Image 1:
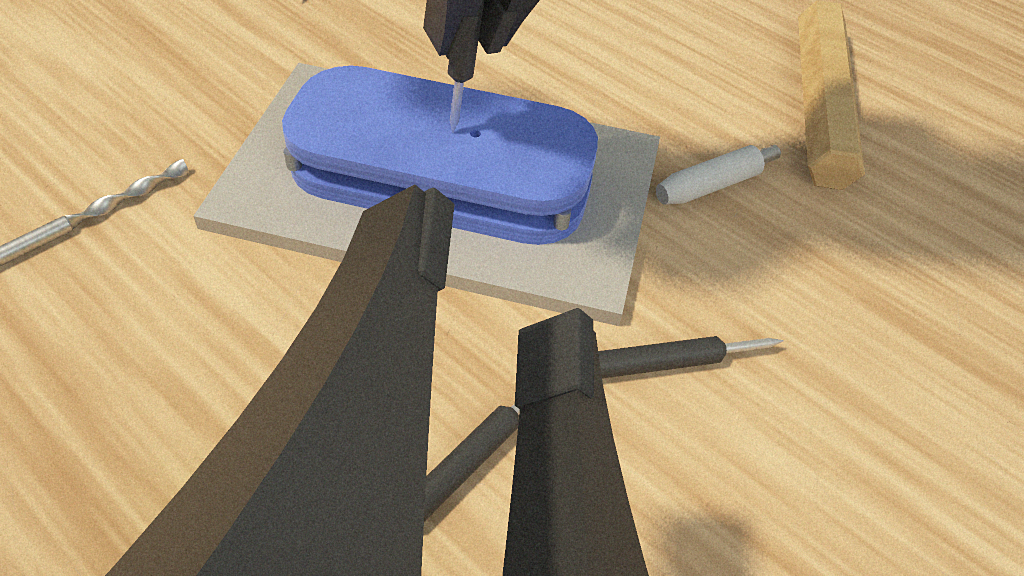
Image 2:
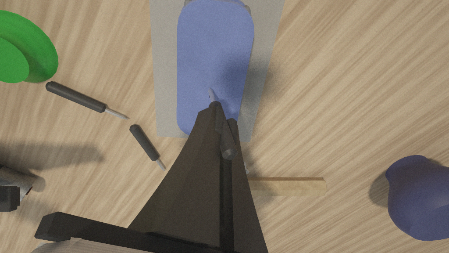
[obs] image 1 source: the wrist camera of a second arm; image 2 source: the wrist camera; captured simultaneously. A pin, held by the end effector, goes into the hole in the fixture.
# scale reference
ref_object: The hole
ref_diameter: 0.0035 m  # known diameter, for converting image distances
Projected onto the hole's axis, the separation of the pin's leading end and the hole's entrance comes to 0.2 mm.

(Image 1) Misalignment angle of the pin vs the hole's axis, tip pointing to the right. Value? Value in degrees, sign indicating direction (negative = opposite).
-6

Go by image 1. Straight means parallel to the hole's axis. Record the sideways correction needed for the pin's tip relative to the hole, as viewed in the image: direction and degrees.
Right, 6°

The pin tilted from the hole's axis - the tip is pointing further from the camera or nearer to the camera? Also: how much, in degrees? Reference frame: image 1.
nearer, 10°

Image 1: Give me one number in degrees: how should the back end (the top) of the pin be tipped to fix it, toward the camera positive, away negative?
+10°

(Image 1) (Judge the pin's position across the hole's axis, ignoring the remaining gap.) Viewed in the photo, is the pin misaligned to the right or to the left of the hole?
Left

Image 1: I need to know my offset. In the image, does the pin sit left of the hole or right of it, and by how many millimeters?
Left of it, 7.4 mm
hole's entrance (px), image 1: (475, 133)
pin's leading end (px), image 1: (452, 132)
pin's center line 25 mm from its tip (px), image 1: (462, 62)
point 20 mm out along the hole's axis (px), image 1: (476, 83)
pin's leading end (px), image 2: (209, 87)
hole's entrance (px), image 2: (211, 96)
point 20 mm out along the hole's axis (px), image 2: (211, 112)
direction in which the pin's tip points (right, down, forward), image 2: [-0.22, -0.66, 0.72]
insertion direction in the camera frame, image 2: [-0.04, -0.61, 0.79]
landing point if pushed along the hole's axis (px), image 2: (209, 87)
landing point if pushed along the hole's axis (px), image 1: (452, 133)

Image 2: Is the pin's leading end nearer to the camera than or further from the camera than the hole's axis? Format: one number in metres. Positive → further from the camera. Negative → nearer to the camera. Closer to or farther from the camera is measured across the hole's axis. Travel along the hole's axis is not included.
-0.0072

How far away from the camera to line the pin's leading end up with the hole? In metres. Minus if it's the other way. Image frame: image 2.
0.0072
